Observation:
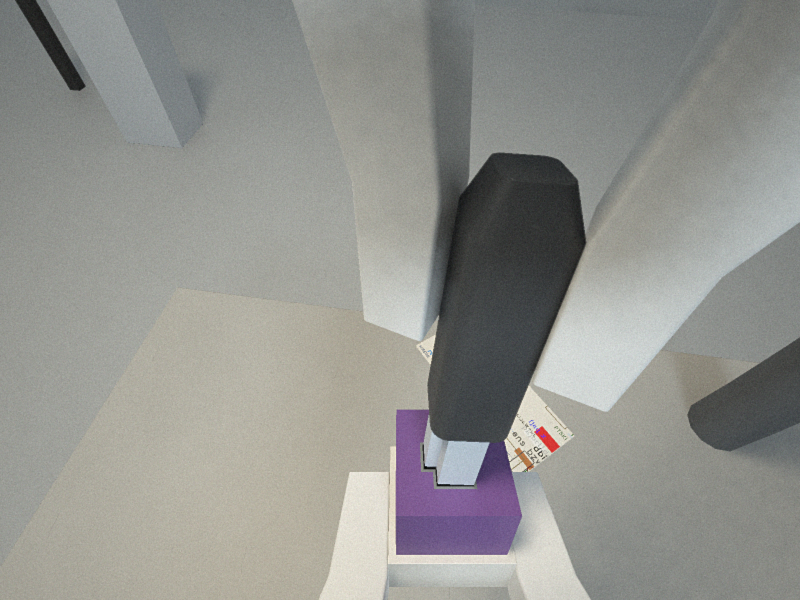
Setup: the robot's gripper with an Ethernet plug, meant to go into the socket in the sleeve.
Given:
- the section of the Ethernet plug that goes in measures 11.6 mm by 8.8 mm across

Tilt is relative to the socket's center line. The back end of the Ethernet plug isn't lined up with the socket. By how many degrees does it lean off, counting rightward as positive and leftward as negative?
+4°
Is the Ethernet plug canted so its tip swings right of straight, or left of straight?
Left
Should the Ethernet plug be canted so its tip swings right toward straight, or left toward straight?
Right
